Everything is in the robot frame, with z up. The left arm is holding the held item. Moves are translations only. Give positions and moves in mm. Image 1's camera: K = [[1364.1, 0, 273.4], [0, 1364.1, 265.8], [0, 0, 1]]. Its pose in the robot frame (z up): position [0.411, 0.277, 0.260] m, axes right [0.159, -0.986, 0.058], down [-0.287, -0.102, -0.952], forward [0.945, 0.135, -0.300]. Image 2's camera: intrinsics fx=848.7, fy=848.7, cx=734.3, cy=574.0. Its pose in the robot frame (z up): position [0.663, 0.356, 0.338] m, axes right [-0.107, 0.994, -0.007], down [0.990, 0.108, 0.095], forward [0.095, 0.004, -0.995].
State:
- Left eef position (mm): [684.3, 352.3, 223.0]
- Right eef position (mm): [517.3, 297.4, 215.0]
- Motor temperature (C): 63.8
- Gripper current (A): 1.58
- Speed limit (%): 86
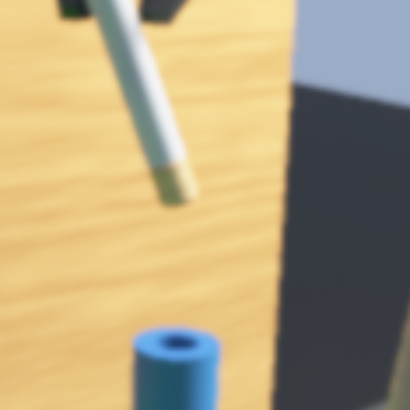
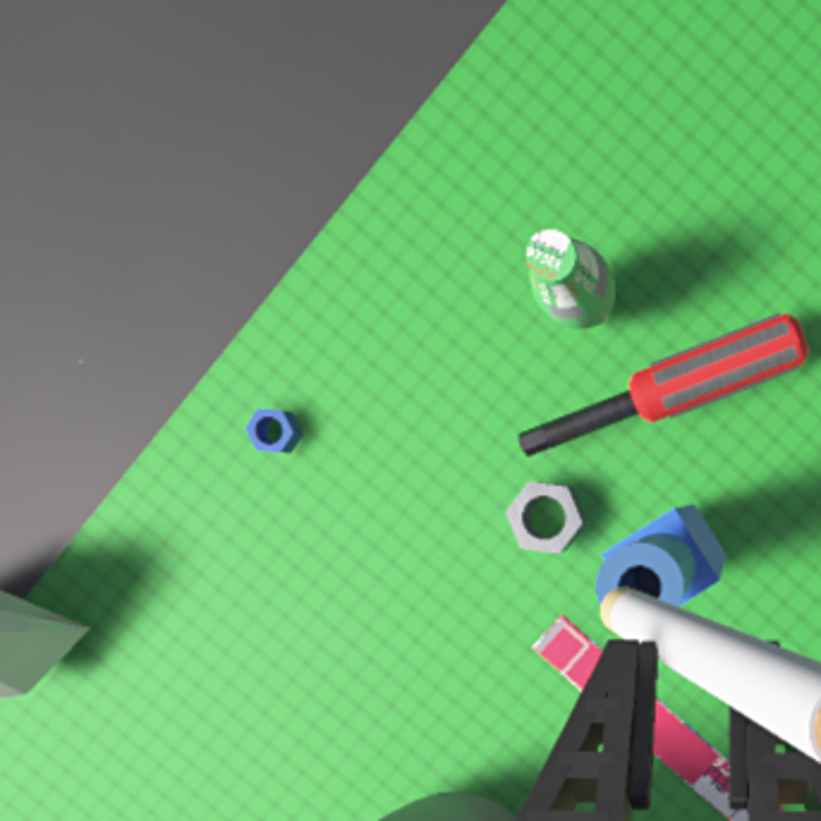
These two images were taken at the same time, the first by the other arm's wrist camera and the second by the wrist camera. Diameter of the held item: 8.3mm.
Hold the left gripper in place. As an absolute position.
[684.3, 352.3, 223.0]
